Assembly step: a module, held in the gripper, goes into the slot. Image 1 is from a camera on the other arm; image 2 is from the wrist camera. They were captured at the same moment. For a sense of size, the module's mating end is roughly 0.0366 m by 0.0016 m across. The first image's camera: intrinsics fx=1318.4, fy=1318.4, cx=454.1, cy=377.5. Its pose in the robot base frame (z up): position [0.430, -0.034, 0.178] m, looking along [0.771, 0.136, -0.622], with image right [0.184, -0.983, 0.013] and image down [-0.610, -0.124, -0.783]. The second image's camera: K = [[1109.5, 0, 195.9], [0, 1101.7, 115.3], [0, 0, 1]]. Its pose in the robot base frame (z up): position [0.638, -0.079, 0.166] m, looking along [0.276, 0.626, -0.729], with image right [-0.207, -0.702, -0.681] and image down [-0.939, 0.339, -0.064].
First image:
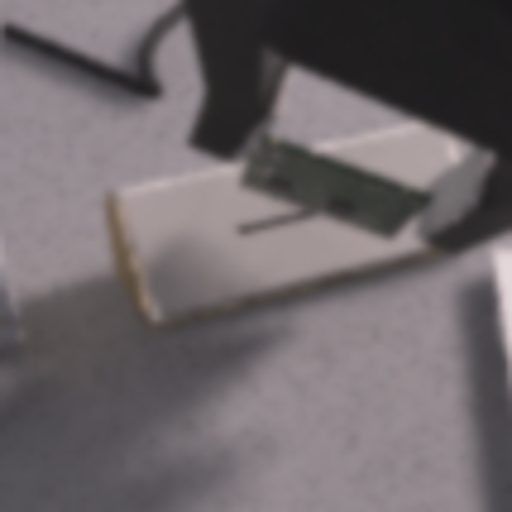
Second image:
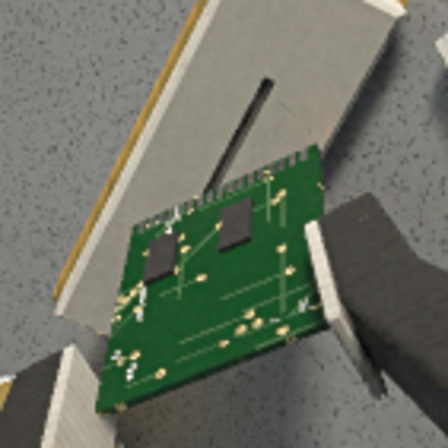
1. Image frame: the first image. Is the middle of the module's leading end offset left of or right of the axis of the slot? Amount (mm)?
left, 1 mm
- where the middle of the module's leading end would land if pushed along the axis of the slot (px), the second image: [224, 174]
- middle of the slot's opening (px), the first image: [313, 212]
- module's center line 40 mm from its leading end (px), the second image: [211, 336]
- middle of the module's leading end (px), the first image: [316, 211]
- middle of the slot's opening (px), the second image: [223, 167]
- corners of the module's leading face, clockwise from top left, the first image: [240, 180], [392, 234], [390, 241], [237, 187]
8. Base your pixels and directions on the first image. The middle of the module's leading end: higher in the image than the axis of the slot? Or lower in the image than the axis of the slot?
lower
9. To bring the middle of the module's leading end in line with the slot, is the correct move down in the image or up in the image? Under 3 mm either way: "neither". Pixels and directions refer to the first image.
neither
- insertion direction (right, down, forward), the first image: [-0.34, 0.12, 0.93]
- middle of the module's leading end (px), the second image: [224, 188]
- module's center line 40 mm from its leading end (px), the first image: [339, 174]
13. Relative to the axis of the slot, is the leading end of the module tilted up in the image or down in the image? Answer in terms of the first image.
up
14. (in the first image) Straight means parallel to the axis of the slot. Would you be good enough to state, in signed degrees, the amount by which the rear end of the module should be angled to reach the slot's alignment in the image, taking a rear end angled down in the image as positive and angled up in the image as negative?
-4°
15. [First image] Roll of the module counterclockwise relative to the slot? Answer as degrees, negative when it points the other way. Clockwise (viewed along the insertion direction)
-35
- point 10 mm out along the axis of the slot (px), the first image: [324, 202]
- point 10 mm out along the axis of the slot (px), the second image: [223, 190]
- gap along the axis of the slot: 6 mm
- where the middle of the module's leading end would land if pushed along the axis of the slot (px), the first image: [310, 217]
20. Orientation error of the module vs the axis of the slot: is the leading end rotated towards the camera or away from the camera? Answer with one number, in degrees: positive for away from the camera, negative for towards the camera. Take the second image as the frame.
-8
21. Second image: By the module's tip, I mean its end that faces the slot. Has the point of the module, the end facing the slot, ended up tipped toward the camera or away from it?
Toward the camera
